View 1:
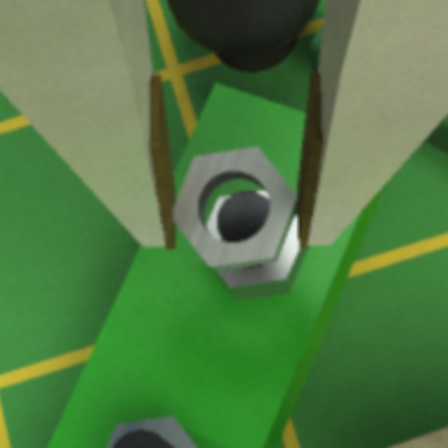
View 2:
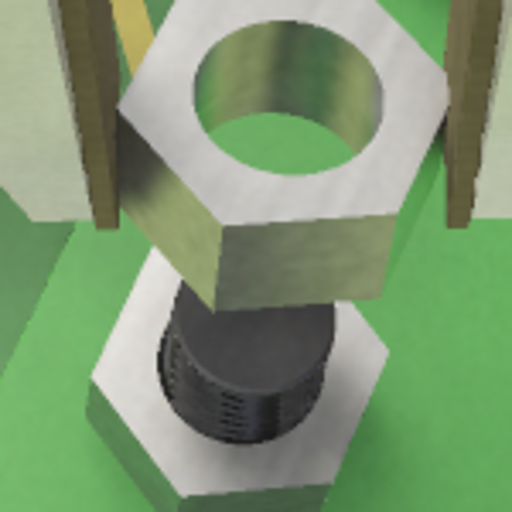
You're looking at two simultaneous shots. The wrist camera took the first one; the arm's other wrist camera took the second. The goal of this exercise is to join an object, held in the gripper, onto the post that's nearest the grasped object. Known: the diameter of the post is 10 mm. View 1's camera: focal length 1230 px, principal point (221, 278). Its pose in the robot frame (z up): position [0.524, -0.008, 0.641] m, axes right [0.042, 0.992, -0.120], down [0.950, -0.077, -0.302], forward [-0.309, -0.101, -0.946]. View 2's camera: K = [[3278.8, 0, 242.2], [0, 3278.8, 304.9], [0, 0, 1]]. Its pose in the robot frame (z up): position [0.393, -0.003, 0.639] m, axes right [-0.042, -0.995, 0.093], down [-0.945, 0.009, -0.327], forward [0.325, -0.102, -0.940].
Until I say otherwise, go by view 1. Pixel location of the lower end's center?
(238, 213)

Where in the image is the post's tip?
(246, 218)

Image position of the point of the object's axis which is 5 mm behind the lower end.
(235, 209)

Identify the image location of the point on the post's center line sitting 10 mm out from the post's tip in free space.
(239, 195)

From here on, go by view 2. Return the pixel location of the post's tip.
(255, 315)

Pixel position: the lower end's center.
(275, 188)

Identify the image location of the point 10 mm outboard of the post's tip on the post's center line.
(273, 257)

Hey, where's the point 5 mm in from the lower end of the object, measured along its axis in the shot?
(283, 135)

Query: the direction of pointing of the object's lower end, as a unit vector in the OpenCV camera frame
[-0.07, 0.55, 0.83]

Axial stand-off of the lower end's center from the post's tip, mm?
11 mm

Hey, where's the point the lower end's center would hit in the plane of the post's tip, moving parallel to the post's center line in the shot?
(255, 258)

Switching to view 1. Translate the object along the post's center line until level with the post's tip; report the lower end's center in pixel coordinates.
(246, 239)

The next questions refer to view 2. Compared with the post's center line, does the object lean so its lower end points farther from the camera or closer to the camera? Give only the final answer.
closer

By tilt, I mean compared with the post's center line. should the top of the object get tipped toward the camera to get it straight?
yes

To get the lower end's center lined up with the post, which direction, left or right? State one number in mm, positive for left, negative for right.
-1

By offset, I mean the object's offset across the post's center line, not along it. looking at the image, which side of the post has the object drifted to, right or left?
left

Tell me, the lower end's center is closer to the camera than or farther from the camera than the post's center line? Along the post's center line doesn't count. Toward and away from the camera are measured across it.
farther

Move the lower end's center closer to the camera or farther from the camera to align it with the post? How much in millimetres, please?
3 mm closer
